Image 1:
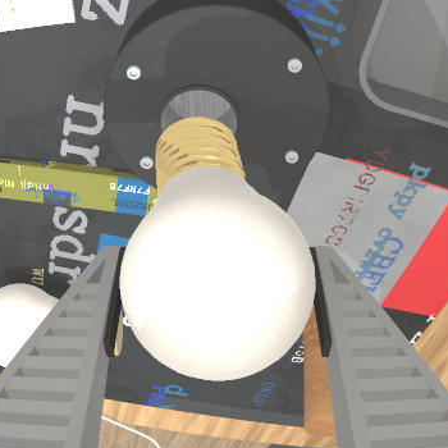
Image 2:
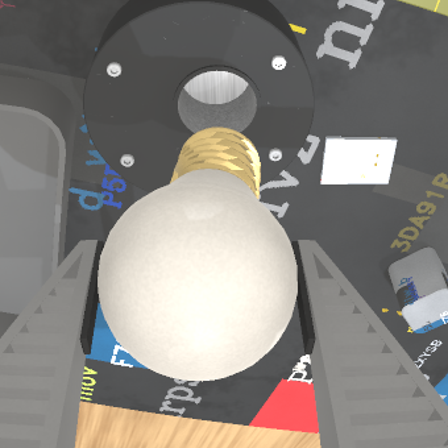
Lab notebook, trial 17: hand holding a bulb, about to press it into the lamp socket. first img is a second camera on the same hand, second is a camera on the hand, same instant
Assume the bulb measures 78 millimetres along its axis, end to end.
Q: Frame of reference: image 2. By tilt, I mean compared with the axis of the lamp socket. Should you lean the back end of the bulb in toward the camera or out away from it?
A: away
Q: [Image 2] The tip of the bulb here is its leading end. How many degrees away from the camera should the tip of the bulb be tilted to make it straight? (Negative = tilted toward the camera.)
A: -4°
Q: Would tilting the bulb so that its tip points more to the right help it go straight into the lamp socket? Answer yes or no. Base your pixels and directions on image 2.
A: no
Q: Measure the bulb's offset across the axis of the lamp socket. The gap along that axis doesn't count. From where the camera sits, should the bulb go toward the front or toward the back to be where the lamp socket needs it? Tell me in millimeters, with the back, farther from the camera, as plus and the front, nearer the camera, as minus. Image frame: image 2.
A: -5.4 mm
